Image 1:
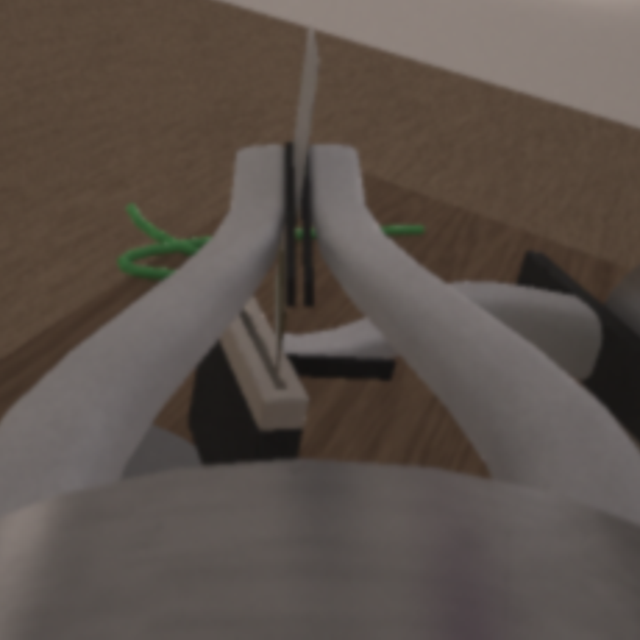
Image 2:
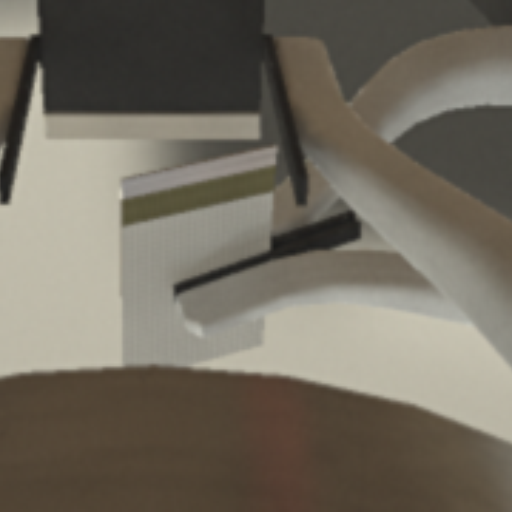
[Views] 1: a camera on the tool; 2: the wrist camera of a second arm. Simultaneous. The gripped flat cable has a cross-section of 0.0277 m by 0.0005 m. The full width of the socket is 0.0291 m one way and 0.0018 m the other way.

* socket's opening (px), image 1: (255, 335)
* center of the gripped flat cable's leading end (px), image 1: (276, 323)
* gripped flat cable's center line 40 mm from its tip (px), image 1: (307, 85)
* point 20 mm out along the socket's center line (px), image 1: (274, 226)
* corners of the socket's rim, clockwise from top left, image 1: (227, 290), (237, 290), (287, 388), (276, 388)
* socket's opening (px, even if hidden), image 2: (151, 126)
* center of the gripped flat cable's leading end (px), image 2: (200, 161)
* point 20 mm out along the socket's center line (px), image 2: (152, 222)
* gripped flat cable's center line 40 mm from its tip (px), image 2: (194, 334)
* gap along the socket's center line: 0.72 cm
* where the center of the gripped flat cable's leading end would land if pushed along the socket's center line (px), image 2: (200, 126)
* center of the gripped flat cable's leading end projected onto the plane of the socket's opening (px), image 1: (269, 363)
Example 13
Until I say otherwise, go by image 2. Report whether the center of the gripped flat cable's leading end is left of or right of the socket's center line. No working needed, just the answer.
right
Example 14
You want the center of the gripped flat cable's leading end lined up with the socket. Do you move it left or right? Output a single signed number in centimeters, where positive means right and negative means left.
-0.81
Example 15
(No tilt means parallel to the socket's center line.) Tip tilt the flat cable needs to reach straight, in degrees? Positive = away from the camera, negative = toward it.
+2°
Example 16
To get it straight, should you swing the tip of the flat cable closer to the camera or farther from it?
farther
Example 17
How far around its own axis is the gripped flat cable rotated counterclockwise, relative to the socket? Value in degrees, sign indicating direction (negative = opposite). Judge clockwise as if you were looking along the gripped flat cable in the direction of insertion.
-18
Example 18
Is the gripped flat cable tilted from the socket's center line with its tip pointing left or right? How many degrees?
right, 1°
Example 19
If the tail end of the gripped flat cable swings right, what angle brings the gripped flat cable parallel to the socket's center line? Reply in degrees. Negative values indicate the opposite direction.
1
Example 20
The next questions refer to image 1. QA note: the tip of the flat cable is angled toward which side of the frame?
Right
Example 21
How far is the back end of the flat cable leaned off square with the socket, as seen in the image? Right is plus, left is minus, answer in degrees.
-2°
